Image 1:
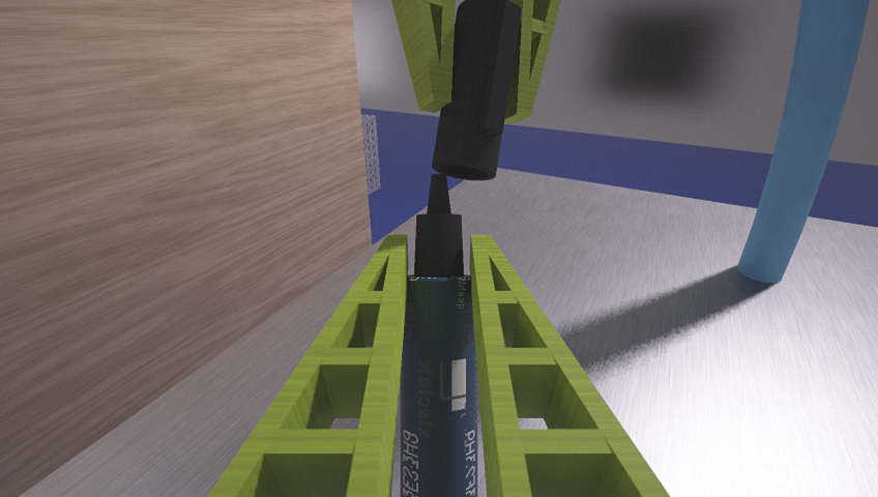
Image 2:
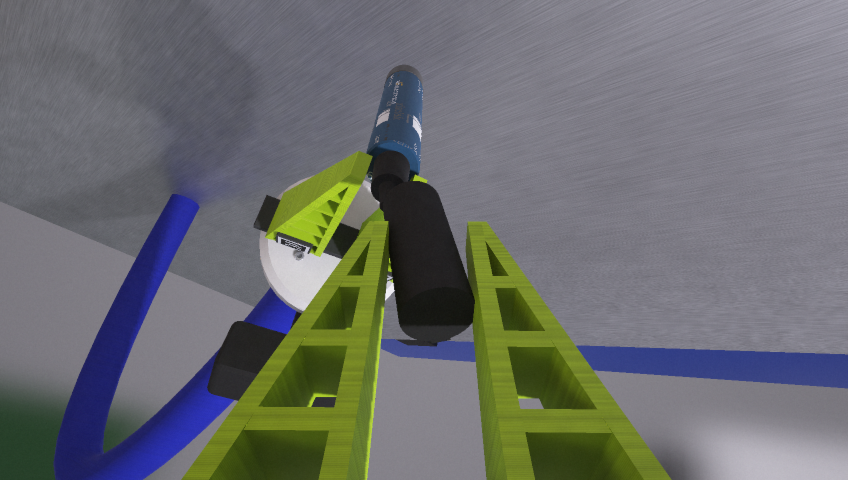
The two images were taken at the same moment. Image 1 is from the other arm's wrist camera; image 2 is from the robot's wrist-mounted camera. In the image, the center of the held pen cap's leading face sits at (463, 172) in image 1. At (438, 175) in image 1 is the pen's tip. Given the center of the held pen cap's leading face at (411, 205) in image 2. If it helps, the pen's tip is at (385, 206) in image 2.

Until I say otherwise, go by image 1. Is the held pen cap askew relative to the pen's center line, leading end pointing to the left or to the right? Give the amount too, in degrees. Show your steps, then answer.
Leading end at (463, 172)
30 mm back along its center line: (482, 55)
If it were straight, that would be at (463, 50)
The difference has a component of 18.9 px to the right
At about 4.05 px/mm, that's 18.9 / 4.05 = 4.7 mm
Its back end leans asin(4.7 / 30) = 9° that way, so its leading end points to the left
=> 9 degrees left
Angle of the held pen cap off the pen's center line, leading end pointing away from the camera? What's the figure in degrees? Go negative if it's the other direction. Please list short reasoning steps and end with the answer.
Leading end at (463, 172)
30 mm back along its center line: (482, 55)
If it were straight, that would be at (463, 50)
The difference has a component of 3.2 px further from the camera
At about 1.87 px/mm, that's 3.2 / 1.87 = 1.7 mm
Its back end leans asin(1.7 / 30) = 3° that way, so its leading end points nearer to the camera
=> -3
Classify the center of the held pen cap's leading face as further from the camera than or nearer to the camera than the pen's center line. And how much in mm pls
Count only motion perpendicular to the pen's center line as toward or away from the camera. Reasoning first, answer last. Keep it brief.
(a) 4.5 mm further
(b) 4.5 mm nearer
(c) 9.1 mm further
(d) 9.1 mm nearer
Image 1: leading end at (463, 172), pen at (438, 175)
Image 2: leading end at (411, 205), pen at (385, 206)
Let g be the gap along the axis, d the offset away from image 1's camera, and s the offset to the right in image 1
s ≈ 5.9 mm
In image 1 it looks 0.7 mm out along the axis: 0.98 g - 0.17 d + 0.01 s = 0.7
In image 2 it looks -1.4 mm out along the axis: 0.55 g - 0.8 d + 0.24 s = -1.4
Solving: g = 1.4 mm, d = 4.5 mm
=> a
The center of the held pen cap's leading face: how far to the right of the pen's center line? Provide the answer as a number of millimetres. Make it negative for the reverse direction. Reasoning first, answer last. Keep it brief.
Leading end at (463, 172), pen at (438, 175)
Gap along the axis ≈ 1.4 mm
Pushed straight on, it lands at (463, 178)
Its miss has a component of 24.5 px to the right
Scale that way ≈ 4.17 px/mm
Offset = 24.5 / 4.17 = 5.9 mm
=> 5.9
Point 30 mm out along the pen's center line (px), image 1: (438, 47)
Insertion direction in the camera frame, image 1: [0.00, 1.00, -0.01]
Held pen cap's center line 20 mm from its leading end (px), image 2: (422, 252)
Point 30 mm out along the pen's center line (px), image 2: (374, 280)
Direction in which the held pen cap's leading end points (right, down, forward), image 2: [-0.16, -0.61, 0.77]
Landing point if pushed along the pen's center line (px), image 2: (411, 202)
